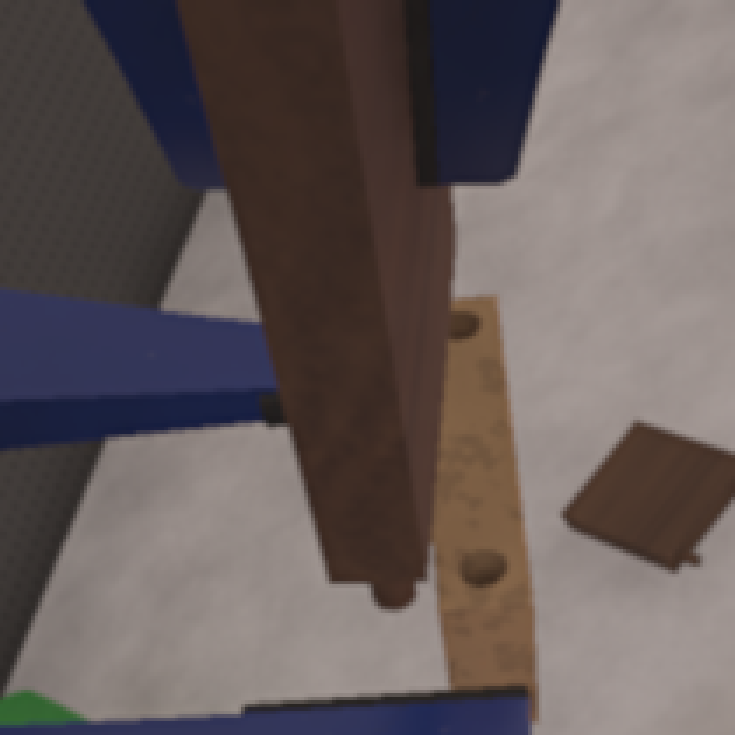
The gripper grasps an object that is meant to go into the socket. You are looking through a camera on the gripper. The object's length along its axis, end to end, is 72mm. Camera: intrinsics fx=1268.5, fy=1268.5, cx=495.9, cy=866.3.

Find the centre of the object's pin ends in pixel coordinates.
(408, 463)

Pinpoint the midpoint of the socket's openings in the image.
(469, 438)

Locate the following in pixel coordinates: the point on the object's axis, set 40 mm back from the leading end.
(356, 130)

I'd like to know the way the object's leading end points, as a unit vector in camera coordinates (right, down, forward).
[0.06, 0.46, 0.88]

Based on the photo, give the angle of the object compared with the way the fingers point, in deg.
12 degrees

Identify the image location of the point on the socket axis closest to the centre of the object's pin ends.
(469, 431)

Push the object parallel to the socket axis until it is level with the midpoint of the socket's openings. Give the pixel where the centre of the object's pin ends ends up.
(409, 469)

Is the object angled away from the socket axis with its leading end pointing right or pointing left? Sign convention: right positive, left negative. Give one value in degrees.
0

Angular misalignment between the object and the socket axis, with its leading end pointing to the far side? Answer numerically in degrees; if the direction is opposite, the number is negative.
0

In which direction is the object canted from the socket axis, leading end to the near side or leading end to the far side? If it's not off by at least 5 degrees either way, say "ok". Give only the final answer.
ok

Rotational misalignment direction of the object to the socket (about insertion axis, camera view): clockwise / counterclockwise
clockwise

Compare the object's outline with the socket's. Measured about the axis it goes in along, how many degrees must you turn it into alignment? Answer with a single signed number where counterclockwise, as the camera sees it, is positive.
+7 degrees

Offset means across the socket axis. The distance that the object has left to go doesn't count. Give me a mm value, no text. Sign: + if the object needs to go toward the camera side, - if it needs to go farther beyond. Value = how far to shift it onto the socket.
-3.8

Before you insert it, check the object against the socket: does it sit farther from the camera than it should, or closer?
Closer

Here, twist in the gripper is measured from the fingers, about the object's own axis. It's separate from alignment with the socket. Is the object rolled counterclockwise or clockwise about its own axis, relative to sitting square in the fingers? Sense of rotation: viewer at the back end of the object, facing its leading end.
clockwise
